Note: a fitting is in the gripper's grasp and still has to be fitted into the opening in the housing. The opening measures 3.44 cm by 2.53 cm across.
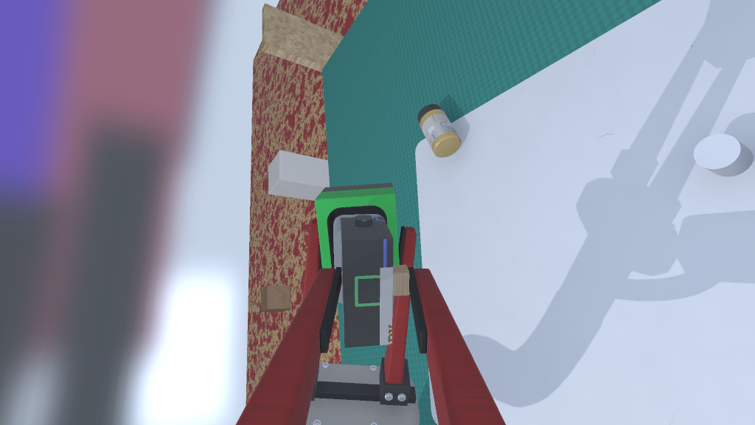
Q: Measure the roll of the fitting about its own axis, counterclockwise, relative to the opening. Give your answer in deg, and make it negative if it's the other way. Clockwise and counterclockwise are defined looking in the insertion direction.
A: -4
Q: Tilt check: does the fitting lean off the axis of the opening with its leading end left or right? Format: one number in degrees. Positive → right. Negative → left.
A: -7
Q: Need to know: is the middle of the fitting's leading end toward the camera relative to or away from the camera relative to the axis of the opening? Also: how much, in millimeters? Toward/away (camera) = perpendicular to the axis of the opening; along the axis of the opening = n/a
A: Toward, 0.4 mm
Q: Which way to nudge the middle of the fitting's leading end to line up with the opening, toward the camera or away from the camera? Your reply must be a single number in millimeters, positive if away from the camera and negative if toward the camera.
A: +0.4
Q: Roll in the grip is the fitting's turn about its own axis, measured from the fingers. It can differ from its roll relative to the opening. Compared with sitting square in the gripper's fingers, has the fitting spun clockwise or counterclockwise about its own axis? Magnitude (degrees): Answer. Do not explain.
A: 0 degrees
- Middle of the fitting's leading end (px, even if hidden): (359, 247)
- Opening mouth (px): (359, 245)
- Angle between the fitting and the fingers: 7 degrees
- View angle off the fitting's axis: 21 degrees
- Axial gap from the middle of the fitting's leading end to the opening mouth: 4.1 mm
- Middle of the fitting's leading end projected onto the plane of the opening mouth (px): (359, 244)
